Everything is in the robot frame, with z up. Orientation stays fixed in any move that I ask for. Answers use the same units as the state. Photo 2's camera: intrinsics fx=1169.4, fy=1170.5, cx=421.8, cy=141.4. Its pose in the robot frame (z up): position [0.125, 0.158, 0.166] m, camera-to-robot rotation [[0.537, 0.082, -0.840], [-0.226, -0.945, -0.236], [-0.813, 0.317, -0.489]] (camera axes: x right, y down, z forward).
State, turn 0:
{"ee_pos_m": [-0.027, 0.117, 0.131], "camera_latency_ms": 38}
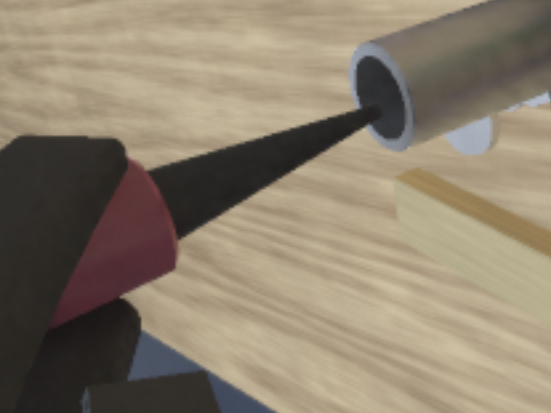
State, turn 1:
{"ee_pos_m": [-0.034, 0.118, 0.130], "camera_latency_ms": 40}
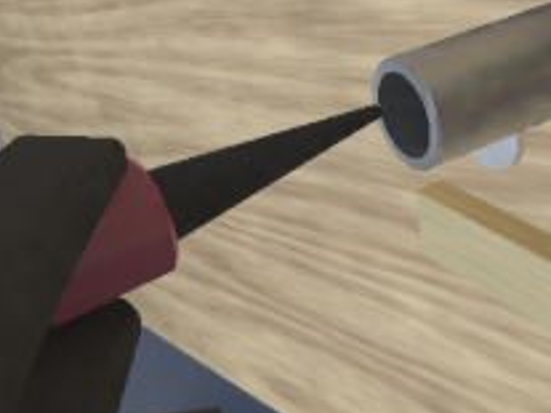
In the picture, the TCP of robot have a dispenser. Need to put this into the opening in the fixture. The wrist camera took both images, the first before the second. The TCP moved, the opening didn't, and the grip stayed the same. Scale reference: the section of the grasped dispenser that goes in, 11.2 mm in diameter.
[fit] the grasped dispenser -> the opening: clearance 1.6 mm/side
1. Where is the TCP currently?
[-0.034, 0.118, 0.130]
